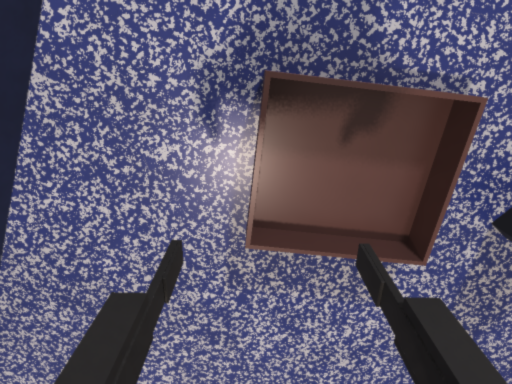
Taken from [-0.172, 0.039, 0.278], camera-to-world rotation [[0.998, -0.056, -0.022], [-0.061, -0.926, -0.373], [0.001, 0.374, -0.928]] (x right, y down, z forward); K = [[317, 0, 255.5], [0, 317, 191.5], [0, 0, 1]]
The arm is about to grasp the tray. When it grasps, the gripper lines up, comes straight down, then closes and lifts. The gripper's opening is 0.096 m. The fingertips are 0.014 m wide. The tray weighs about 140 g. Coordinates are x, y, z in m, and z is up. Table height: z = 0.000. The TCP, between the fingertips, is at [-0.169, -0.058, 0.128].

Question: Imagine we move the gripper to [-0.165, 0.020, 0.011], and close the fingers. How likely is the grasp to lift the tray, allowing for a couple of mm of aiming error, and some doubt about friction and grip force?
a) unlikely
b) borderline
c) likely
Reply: b

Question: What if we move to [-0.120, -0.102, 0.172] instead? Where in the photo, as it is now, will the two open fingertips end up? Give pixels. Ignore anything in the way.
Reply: [281, 377] and [485, 380]

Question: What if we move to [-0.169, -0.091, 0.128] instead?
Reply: [191, 298] and [353, 301]

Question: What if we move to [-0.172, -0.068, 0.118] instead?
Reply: [183, 256] and [346, 259]

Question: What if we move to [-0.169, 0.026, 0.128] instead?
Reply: [155, 92] and [367, 96]
